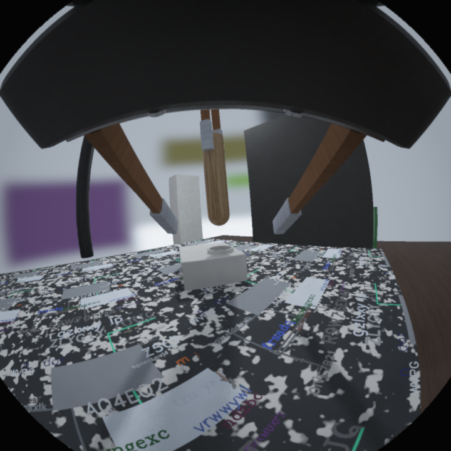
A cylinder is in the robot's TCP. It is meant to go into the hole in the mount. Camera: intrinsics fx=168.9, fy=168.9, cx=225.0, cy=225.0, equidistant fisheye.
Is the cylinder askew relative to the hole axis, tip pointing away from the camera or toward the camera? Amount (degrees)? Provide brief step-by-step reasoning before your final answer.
If it were straight, the cylinder would be seen about 86° from end-on
It's seen about 82° from end-on
Its top leans 86 - 82 = 4° toward the camera, so its tip points away from the camera
=> away, 4°
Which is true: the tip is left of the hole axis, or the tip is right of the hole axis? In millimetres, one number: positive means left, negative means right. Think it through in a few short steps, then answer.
Tip at (219, 225), hole at (220, 247)
Gap along the axis ≈ 28.2 mm
Pushed straight in, it lands at (221, 246)
Its miss has a component of 1.1 px right
Scale that way ≈ 0.76 px/mm
Offset = 1.1 / 0.76 = 1.4 mm
=> -1.4
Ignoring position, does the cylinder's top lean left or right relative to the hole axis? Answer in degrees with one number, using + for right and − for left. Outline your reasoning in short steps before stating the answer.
Tip at (219, 225)
50 mm back along its center line: (216, 187)
If it were straight, that would be at (217, 187)
The difference has a component of 0.7 px left
At about 0.77 px/mm, that's 0.7 / 0.77 = 0.9 mm
Its top leans asin(0.9 / 50) = 1° that way, so its tip points right
=> -1
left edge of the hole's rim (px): (209, 248)
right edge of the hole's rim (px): (231, 246)
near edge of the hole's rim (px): (220, 250)
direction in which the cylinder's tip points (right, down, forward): [0.09, 0.99, 0.14]
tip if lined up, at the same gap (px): (218, 226)
